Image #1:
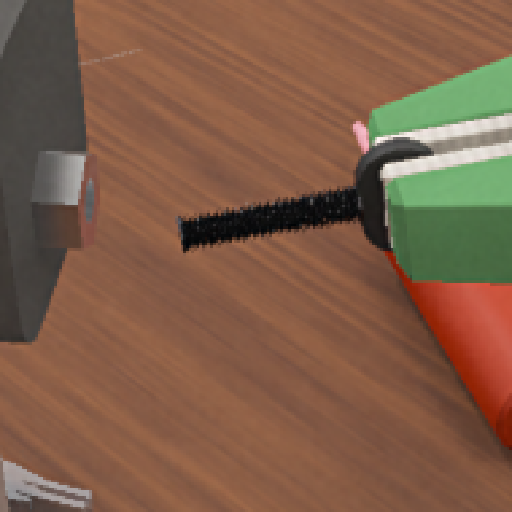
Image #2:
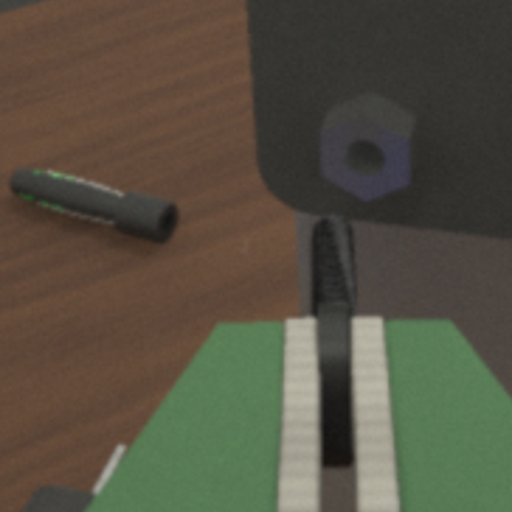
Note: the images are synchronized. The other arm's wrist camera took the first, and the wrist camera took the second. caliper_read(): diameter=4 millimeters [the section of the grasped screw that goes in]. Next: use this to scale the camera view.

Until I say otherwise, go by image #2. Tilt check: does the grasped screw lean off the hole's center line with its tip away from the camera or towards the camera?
Away

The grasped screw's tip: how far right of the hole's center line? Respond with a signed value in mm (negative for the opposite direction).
-0.5

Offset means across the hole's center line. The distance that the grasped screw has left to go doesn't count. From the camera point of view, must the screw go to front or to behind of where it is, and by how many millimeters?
To front, 2.8 mm

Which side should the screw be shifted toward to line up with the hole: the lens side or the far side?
the lens side

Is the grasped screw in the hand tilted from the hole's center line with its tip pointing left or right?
Left

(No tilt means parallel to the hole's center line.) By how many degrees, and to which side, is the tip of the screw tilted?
11° to the left

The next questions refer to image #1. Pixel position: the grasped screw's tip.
[179, 235]

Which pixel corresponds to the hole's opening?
[89, 200]

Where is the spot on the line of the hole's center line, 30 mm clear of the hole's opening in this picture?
[397, 217]

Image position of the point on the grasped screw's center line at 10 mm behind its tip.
[280, 216]

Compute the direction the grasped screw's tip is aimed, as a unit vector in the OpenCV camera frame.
[-0.98, 0.18, -0.07]

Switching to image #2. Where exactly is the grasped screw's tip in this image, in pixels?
[332, 232]

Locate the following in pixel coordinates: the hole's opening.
[364, 158]

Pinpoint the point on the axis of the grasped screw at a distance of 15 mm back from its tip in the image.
[334, 328]

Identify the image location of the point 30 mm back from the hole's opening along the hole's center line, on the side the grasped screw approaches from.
[286, 375]

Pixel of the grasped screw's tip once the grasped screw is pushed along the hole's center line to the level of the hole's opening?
[352, 178]

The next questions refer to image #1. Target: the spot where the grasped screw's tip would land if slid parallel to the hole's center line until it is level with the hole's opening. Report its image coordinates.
[89, 230]

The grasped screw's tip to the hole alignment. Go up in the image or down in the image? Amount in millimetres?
2.8 mm up
